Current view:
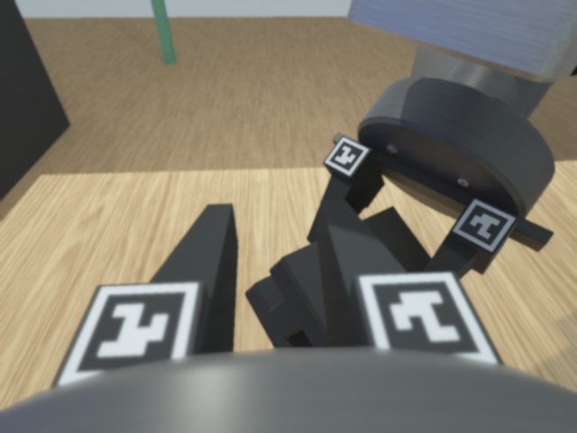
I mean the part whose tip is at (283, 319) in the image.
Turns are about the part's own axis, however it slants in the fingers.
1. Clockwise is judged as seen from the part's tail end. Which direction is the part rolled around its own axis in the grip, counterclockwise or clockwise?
Counterclockwise
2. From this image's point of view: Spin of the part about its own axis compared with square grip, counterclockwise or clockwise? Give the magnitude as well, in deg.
Clockwise, 27°
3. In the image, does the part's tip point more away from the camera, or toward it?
Toward
